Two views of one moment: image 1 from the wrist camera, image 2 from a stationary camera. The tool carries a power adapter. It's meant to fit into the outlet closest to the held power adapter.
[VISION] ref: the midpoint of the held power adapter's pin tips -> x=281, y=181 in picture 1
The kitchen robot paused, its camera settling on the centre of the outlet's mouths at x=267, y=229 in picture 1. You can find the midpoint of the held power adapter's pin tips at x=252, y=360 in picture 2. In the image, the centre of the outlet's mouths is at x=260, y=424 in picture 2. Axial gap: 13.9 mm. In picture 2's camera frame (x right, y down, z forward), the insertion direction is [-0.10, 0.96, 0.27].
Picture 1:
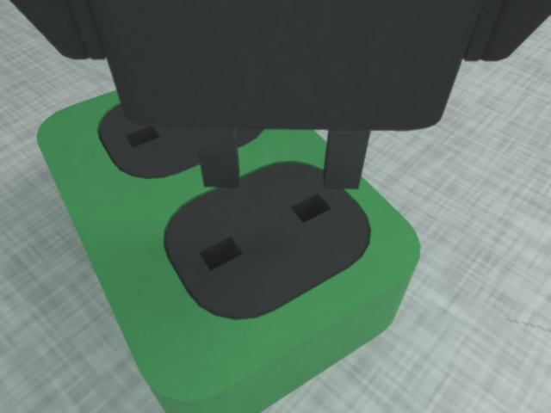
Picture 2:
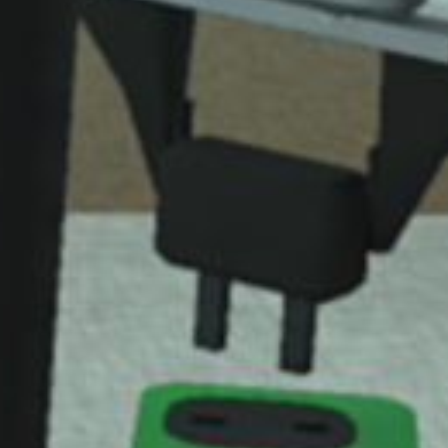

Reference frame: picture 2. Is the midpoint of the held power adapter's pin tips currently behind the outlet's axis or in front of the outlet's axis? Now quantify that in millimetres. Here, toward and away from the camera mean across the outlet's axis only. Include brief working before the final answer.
Picture 2: tip at x=252, y=360, outlet at x=260, y=424
Picture 1: tip at x=281, y=181, outlet at x=267, y=229
Let g be the gap along the axis, d the offset away from picture 2's camera, and s the offset to the right in picture 2
s ≈ -2.8 mm
In picture 2 it looks 13.4 mm out along the axis: 0.94 g + 0.34 d = 13.4
In picture 1 it looks 8.8 mm out along the axis: 0.6 g - 0.69 d - 0.4 s = 8.8
Solving: g = 13.9 mm, d = 1.0 mm
=> 1.0 mm behind

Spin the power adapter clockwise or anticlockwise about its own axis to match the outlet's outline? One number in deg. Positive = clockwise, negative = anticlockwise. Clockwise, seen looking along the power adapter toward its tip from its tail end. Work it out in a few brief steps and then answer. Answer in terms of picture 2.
Across its tip, its midline runs from x=197, y=345 to x=307, y=375
Matched to the outlet, that would run from x=185, y=355 to x=318, y=365
So it's rolled about 33° clockwise
=> -33

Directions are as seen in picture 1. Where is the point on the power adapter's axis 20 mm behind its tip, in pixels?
x=282, y=94

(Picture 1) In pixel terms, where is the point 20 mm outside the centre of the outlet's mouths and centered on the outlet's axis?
x=265, y=161

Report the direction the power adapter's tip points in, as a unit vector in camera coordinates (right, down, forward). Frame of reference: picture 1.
[0.00, 0.63, 0.78]

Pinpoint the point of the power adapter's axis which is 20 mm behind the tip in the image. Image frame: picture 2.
x=258, y=271

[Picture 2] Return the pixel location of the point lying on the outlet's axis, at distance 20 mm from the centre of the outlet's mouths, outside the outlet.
x=267, y=336

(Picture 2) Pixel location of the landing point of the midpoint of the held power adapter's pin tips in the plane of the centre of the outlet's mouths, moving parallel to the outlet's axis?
x=247, y=422

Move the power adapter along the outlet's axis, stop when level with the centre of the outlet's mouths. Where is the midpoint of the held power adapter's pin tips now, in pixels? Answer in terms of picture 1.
x=280, y=226

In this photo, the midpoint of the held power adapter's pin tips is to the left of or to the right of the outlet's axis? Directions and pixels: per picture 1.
Right

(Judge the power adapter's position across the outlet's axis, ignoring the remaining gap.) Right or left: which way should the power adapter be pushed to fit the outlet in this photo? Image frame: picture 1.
It should be pushed to the left.
